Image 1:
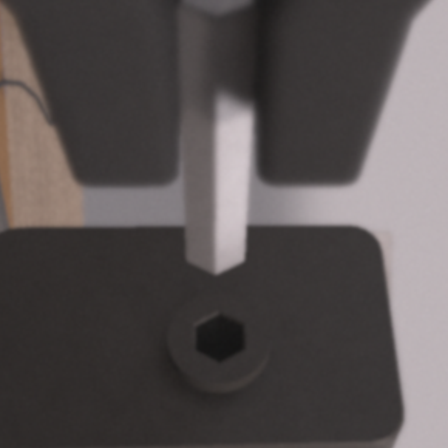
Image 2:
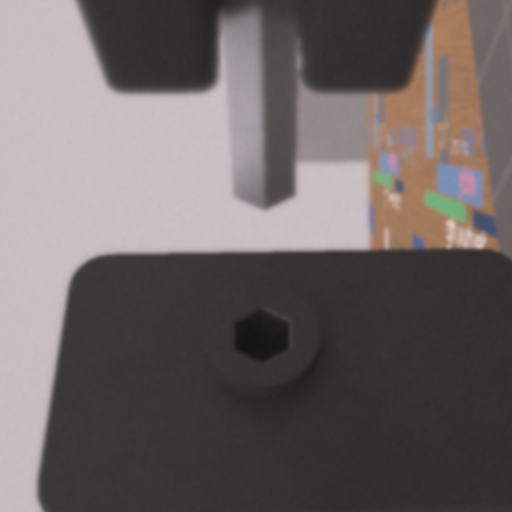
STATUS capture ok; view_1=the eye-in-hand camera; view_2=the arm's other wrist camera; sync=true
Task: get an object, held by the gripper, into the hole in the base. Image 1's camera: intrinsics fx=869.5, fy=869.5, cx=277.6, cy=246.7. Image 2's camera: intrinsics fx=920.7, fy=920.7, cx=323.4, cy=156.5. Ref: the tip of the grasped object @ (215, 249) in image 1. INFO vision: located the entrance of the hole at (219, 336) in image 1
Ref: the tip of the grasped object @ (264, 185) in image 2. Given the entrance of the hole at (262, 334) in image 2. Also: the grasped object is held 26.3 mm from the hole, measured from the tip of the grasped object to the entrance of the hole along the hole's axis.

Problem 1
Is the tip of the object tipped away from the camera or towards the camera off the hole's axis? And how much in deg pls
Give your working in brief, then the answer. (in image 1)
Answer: If it were straight, the object would be seen about 34° from end-on
It's seen about 35° from end-on
Its back end leans 35 - 34 = 1° away from the camera, so its tip points towards the camera
Final answer: 1° towards

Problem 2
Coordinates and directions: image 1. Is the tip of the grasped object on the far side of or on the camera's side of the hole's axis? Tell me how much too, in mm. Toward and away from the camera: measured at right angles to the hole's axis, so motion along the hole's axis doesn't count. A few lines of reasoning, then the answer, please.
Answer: Image 1: tip at (215, 249), hole at (219, 336)
Image 2: tip at (264, 185), hole at (262, 334)
Let g be the gap along the axis, d the offset away from image 1's camera, and s the offset to the right in image 1
s ≈ -0.4 mm
In image 1 it looks 10.3 mm out along the axis: 0.48 g + 0.88 d = 10.3
In image 2 it looks 15.9 mm out along the axis: 0.52 g - 0.85 d = 15.9
Solving: g = 26.3 mm, d = -2.6 mm
Final answer: 2.6 mm to the camera's side
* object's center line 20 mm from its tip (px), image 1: (216, 134)
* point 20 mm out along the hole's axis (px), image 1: (218, 260)
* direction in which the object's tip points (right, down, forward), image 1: [-0.06, 0.58, 0.81]
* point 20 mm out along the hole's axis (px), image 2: (261, 239)
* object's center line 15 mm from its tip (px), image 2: (262, 87)
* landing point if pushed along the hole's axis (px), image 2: (265, 316)
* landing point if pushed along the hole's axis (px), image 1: (216, 352)
